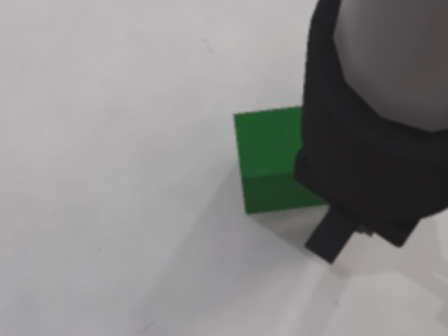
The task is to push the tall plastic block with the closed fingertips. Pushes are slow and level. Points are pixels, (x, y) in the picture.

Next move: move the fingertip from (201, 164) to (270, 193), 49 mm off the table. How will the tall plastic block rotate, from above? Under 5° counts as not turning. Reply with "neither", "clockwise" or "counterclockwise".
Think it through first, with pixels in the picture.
In the picture, it goes mostly right.
The center of mass is at (290, 161). Projected to the push's height, it's at (290, 150).
The push's line passes below the center of mass.
Pushing right, below the center of mass, turns it counterclockwise.
Answer: counterclockwise
